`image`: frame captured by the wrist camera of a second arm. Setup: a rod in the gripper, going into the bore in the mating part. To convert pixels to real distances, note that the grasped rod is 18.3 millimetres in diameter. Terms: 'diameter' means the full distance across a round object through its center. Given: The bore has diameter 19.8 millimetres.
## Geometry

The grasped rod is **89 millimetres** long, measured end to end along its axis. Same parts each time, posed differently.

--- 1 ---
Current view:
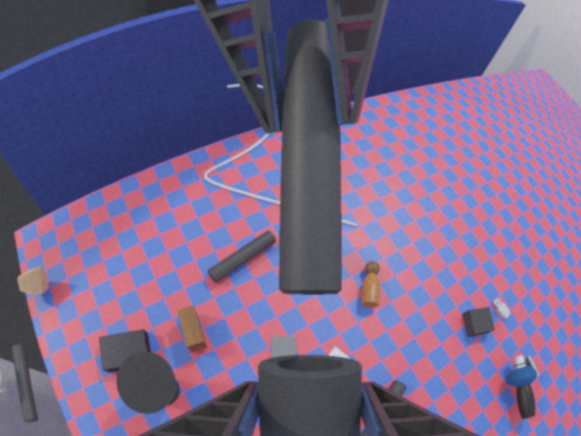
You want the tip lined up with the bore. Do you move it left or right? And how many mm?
0.0 mm

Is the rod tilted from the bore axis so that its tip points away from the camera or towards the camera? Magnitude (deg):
0 degrees

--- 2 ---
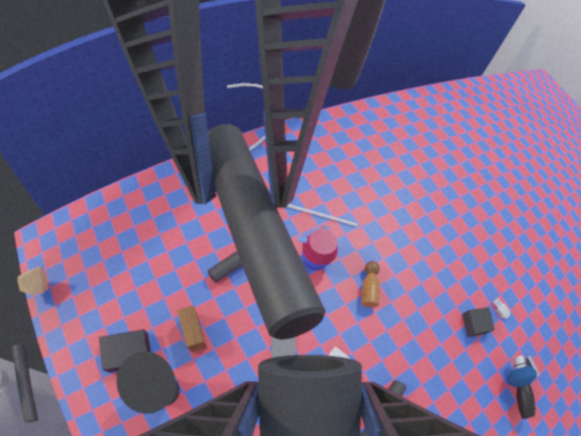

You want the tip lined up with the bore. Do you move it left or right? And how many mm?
right, 3.2 mm

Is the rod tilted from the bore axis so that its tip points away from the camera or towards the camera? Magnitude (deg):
towards, 27 degrees

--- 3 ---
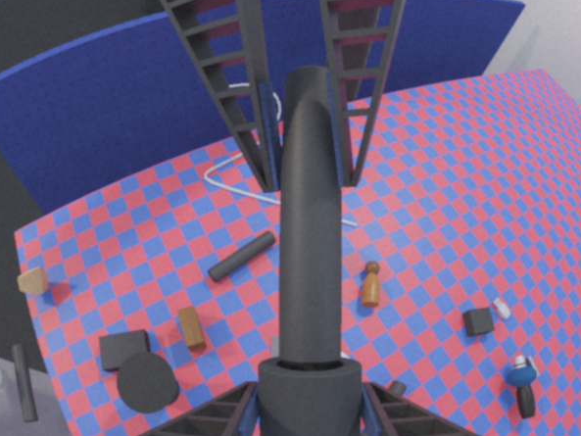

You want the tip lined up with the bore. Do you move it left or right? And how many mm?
0.0 mm

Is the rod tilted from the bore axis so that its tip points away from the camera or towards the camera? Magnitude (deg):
0 degrees
